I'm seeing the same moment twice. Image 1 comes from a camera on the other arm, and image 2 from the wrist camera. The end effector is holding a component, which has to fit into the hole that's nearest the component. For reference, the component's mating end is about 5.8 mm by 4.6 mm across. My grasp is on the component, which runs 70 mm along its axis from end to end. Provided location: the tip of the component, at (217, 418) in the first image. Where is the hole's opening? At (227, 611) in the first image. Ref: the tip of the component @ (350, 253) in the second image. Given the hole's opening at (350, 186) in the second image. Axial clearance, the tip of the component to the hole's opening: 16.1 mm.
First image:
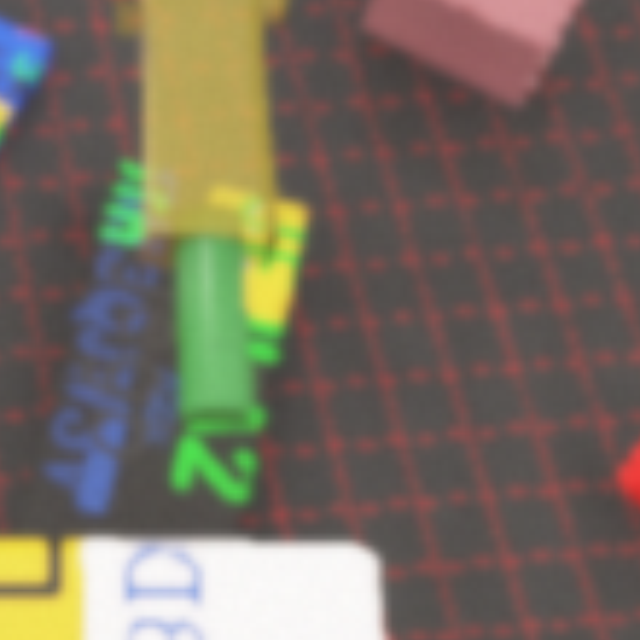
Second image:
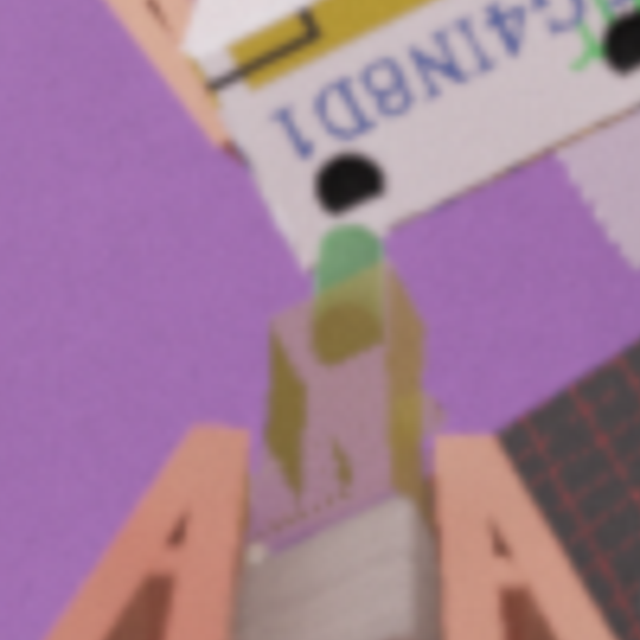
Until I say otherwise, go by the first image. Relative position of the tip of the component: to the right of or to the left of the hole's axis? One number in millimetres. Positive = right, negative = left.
-0.1
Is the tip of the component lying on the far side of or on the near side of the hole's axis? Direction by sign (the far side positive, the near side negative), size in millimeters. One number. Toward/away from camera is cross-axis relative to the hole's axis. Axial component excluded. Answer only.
+0.4
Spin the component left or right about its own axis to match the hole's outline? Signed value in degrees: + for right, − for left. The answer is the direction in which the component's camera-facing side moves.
0
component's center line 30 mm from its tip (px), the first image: (203, 95)
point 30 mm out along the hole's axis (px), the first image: (211, 261)
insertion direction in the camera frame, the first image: [-0.04, 0.90, -0.43]
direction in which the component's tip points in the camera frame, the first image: [-0.04, 0.90, -0.43]
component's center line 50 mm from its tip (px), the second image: (339, 537)
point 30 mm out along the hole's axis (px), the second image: (345, 313)
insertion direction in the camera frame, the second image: [0.00, -0.20, 0.98]
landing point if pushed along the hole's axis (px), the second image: (352, 190)
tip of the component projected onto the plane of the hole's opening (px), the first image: (226, 613)
